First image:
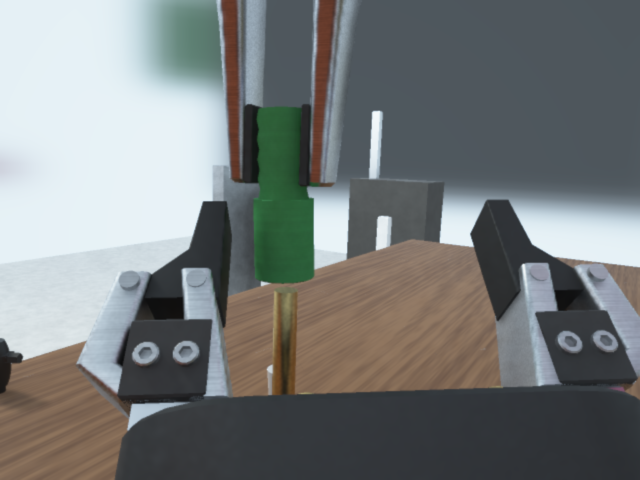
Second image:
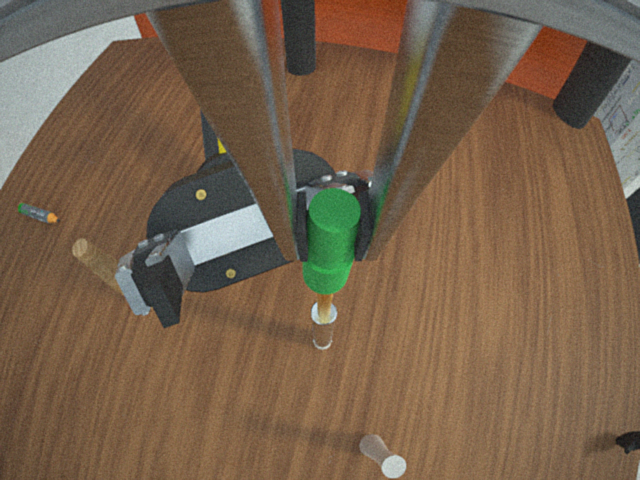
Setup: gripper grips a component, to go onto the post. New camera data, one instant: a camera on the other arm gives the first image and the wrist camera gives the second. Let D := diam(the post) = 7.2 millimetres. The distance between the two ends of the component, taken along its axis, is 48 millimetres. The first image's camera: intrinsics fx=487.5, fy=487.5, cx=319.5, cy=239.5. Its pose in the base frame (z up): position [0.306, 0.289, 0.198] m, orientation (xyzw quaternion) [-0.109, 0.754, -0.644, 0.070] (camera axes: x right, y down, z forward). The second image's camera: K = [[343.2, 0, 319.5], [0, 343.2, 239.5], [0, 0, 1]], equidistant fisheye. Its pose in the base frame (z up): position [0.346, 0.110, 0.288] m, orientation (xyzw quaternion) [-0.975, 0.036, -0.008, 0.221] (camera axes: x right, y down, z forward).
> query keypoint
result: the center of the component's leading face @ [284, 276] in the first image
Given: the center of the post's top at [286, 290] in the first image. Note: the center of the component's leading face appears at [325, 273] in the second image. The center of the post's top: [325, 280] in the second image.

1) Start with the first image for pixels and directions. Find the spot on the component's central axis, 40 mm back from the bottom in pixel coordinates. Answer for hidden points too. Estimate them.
[283, 139]
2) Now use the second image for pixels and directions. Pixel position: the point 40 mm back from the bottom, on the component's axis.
[332, 224]
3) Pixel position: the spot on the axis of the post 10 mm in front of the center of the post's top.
[325, 271]
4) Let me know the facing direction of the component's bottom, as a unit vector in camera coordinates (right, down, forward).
[-0.04, 0.43, 0.90]
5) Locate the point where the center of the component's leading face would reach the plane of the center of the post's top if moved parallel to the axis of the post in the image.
[325, 277]
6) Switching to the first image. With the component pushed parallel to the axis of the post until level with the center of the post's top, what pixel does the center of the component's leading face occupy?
[284, 291]
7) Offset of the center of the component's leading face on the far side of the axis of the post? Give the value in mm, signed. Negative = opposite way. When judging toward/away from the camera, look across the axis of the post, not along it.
-1
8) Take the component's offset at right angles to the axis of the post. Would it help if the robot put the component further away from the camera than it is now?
Yes
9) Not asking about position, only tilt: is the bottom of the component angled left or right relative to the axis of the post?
Right
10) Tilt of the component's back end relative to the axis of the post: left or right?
Left
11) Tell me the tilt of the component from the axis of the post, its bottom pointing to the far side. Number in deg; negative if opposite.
-0.7
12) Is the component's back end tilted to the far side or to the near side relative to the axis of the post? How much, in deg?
Far side, 0.7°
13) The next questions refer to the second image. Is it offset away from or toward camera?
Away
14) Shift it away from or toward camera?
Toward
